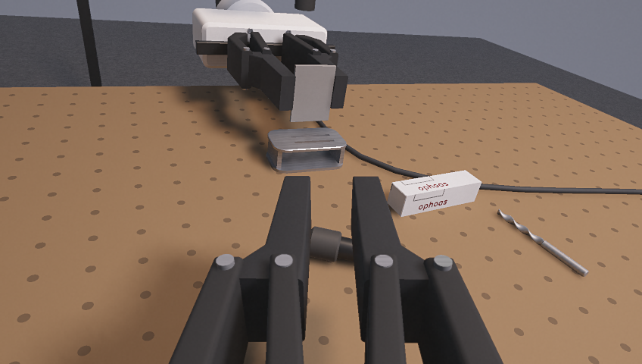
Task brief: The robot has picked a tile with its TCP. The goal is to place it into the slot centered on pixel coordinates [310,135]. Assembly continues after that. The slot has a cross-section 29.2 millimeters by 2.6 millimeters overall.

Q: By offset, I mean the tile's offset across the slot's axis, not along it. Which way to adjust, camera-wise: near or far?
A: Near.

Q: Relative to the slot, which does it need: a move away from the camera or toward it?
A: toward

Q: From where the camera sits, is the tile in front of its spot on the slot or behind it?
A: behind

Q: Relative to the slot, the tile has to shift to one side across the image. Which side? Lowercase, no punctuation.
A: right
